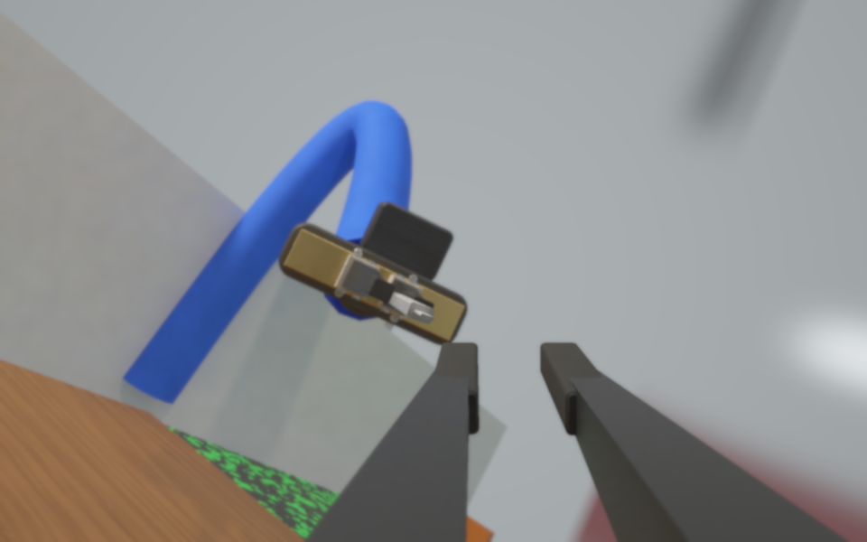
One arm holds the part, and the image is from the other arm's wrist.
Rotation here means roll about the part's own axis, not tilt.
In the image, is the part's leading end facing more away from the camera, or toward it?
Toward
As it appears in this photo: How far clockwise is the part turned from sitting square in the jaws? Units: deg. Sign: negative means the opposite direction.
-5
